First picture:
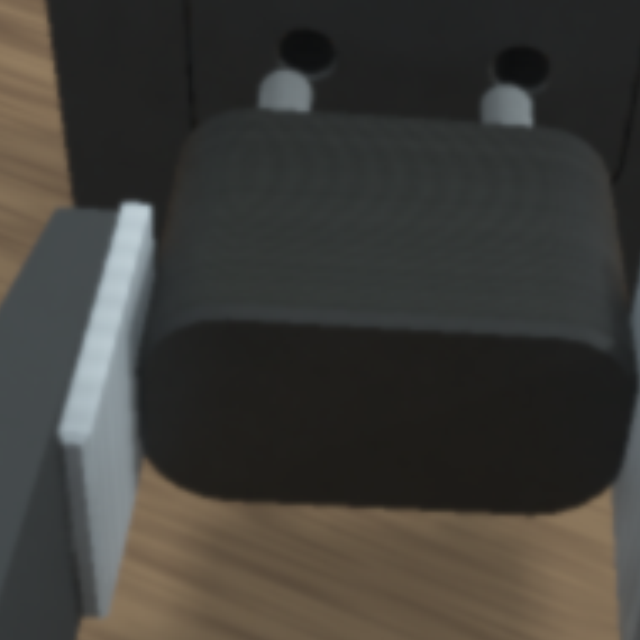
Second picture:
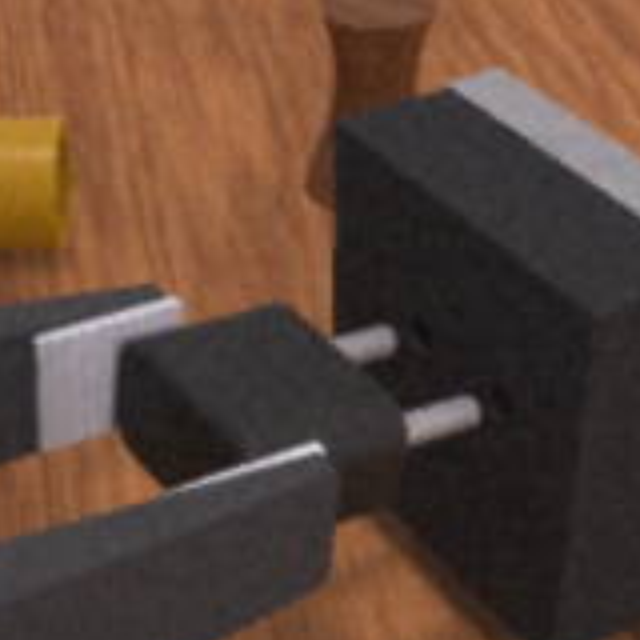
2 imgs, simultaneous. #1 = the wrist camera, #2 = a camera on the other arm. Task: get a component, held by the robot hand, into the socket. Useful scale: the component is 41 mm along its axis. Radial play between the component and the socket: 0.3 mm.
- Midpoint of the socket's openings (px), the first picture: (414, 63)
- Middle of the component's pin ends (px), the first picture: (396, 96)
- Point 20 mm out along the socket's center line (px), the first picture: (401, 219)
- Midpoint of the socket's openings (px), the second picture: (457, 365)
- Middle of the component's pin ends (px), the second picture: (429, 373)
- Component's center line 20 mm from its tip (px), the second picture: (311, 408)
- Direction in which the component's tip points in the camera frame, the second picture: [0.85, -0.21, 0.49]
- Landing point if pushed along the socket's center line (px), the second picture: (451, 365)
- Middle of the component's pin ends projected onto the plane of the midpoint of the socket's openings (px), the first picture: (399, 68)

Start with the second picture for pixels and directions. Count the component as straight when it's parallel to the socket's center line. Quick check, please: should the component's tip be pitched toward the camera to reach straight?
Yes

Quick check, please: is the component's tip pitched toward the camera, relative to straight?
No

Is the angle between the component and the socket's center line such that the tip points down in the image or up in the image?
Down

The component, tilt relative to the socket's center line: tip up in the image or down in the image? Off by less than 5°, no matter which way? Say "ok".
ok

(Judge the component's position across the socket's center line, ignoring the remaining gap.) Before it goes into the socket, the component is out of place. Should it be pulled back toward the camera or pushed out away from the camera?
Pulled back

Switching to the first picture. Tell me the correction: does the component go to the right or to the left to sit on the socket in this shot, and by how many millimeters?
To the right, 1.3 millimeters

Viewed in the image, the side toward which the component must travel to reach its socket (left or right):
Right
